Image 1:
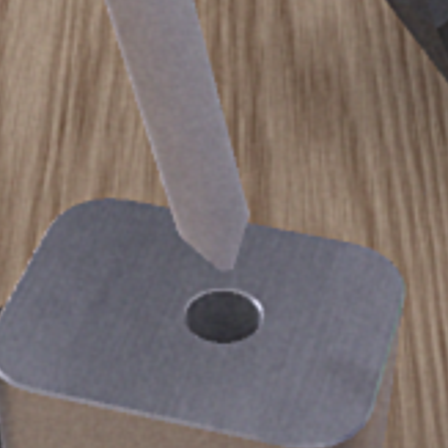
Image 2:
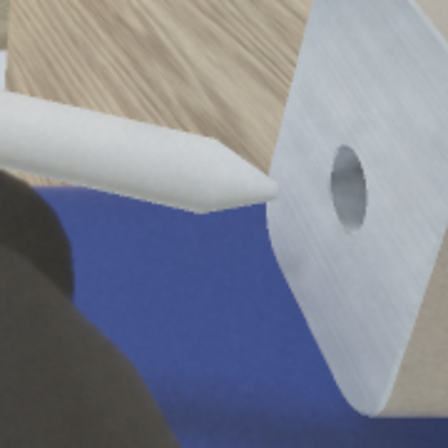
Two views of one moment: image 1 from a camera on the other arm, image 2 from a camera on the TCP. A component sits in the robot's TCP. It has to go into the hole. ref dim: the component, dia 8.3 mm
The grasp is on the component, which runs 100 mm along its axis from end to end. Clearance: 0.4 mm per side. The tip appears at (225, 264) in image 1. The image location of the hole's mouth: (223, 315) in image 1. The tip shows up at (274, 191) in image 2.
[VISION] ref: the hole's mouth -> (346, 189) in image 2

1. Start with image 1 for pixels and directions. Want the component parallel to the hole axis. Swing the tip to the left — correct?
yes
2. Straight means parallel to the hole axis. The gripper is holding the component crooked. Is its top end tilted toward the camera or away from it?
toward
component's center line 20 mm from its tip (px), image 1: (188, 135)
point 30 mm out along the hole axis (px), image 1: (226, 109)
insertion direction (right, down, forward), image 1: [-0.03, 0.67, 0.75]
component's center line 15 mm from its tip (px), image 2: (139, 160)
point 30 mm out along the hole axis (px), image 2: (73, 189)
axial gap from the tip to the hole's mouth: 8.0 mm
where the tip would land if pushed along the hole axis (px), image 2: (347, 191)
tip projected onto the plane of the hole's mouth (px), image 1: (224, 314)
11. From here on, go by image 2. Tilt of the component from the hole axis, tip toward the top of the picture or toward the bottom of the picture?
down
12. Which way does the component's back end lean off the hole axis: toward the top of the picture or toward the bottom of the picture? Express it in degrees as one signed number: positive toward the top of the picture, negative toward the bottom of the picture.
12.8
